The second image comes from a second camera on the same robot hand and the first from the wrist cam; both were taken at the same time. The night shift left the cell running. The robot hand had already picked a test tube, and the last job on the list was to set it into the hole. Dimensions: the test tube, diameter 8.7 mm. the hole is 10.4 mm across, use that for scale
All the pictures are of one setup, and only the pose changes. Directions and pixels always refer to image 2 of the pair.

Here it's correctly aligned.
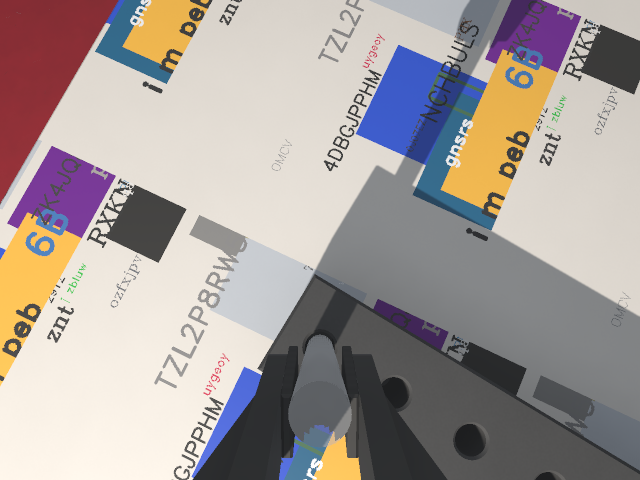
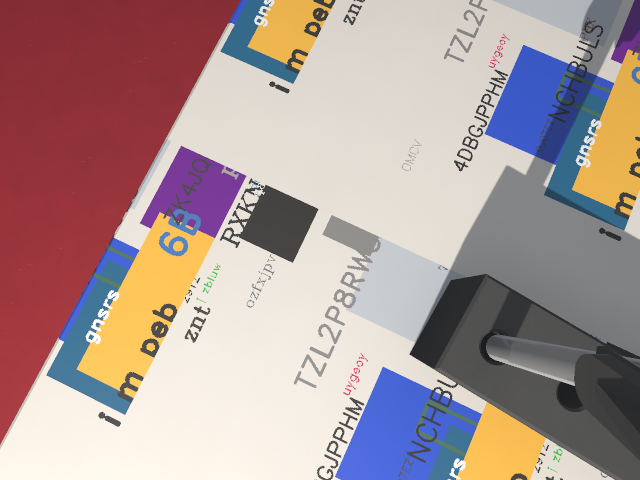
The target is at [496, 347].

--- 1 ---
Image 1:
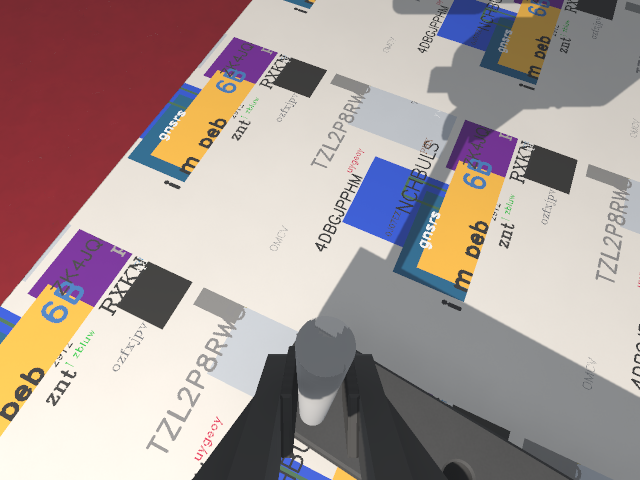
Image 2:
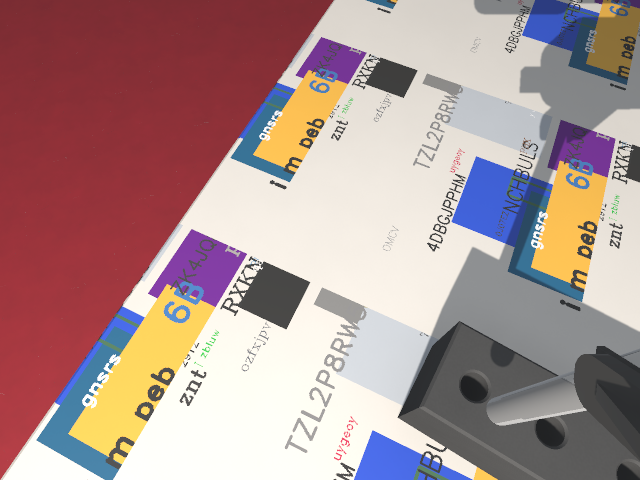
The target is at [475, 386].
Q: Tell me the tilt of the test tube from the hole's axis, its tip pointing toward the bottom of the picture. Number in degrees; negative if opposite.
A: 0
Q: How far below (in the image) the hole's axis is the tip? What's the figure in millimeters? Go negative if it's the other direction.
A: 10
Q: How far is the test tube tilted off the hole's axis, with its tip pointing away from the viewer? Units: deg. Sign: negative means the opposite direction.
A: 0
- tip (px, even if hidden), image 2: [498, 411]

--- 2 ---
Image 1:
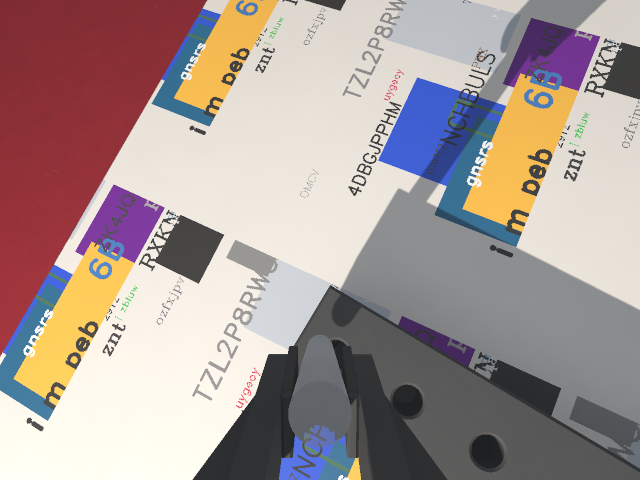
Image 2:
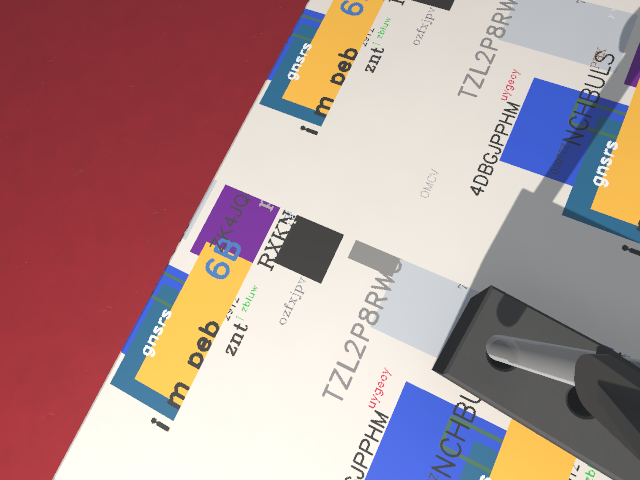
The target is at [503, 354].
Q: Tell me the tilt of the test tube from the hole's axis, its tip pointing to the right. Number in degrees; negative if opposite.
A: -8
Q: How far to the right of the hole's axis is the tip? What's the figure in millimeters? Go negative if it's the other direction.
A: -4
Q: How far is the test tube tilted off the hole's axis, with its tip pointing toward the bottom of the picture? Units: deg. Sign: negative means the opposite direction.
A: -6
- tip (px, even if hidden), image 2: [497, 347]

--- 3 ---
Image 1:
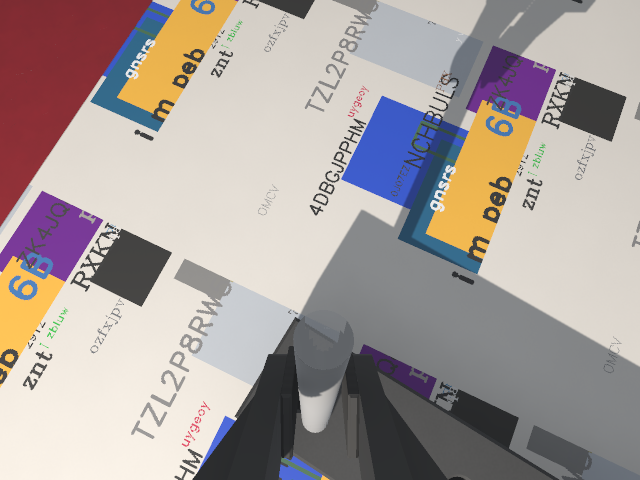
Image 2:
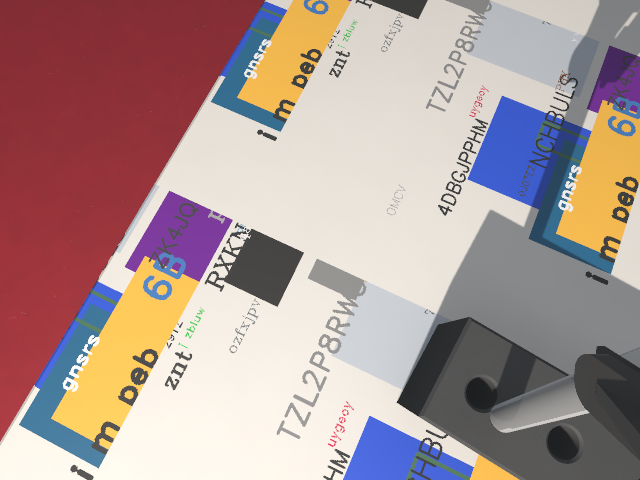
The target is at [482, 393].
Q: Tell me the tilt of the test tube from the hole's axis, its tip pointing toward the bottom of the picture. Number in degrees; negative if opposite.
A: 14
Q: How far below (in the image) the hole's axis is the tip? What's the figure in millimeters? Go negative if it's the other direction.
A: 6
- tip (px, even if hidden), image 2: [502, 418]
